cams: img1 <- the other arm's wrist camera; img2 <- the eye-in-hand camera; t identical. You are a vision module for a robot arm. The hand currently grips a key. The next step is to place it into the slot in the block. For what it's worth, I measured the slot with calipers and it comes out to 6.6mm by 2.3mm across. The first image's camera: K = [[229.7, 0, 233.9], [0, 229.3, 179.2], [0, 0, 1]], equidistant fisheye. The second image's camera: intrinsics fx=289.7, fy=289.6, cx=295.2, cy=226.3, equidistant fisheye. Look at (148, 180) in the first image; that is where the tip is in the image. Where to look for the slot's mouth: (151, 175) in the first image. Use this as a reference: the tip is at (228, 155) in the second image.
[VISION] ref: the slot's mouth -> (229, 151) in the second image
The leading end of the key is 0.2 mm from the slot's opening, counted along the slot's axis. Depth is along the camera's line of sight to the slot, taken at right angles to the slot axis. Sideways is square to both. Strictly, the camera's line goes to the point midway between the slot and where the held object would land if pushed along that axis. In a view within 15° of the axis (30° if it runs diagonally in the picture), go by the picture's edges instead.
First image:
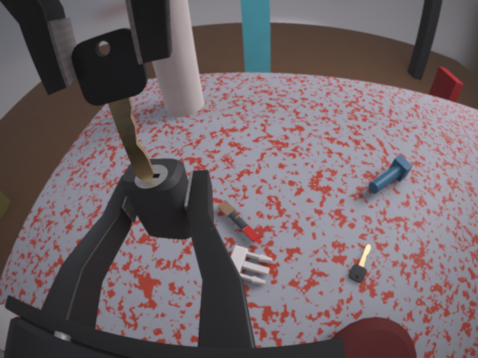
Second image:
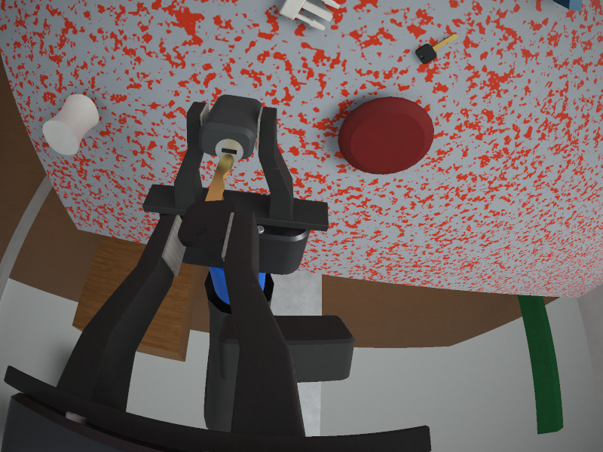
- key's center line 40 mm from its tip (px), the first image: (108, 64)
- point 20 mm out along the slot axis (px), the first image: (132, 125)
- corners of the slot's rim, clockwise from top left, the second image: (221, 147), (237, 150), (236, 154), (221, 152)
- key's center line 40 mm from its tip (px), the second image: (207, 224)
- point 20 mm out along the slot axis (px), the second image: (219, 180)
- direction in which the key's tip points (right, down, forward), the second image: [0.01, -0.75, 0.67]
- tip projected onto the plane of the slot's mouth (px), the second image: (228, 155)
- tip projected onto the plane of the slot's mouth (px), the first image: (148, 180)
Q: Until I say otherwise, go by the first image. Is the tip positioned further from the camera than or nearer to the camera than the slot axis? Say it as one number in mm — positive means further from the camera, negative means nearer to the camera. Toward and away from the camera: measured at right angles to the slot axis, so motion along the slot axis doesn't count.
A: -1.9
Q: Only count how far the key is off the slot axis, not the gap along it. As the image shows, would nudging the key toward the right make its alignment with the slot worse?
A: No
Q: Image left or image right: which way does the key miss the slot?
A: Image left
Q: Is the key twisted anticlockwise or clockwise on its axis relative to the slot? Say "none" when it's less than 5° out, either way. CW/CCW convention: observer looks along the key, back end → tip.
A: anticlockwise
